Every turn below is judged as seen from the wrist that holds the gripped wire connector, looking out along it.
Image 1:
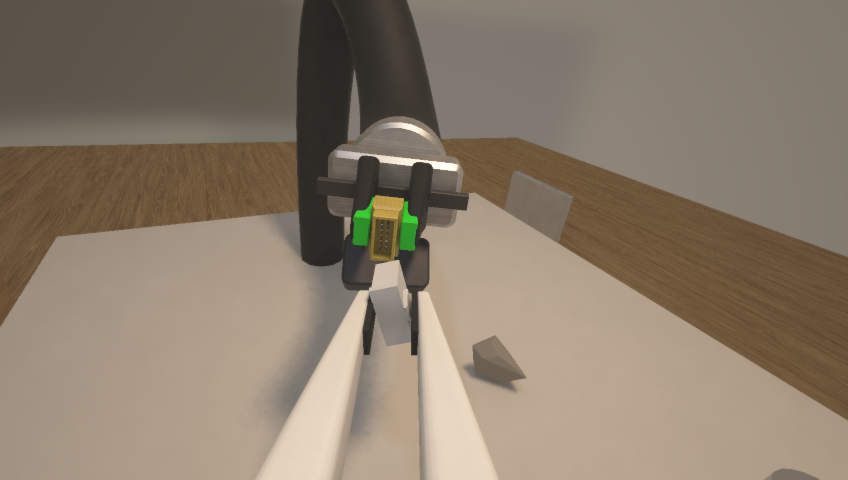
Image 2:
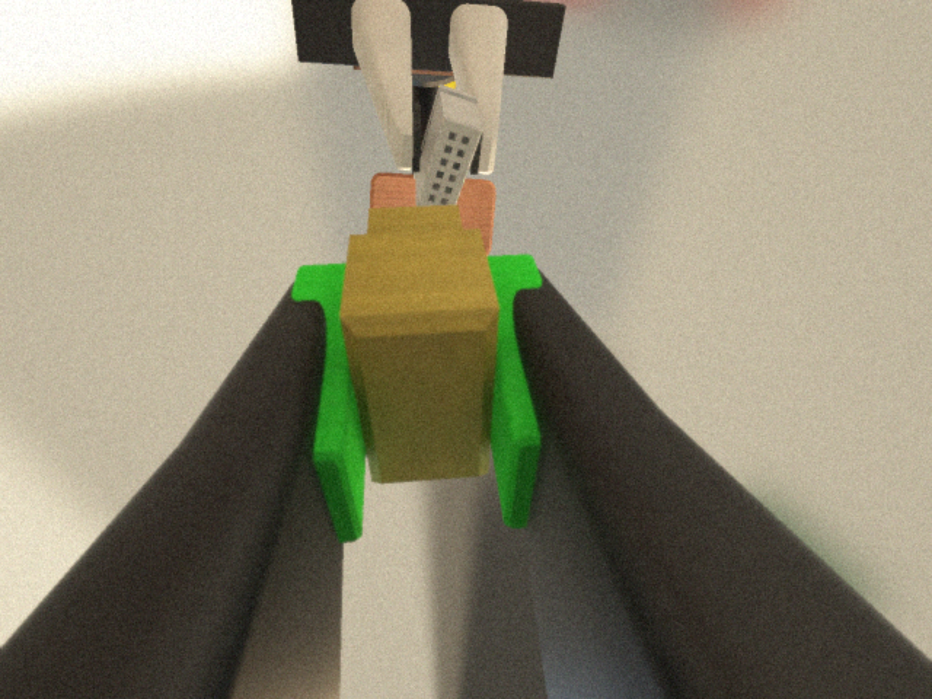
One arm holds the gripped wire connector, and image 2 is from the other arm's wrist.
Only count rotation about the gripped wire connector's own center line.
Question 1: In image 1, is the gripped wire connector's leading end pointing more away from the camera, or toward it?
away
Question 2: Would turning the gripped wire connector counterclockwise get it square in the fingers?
no
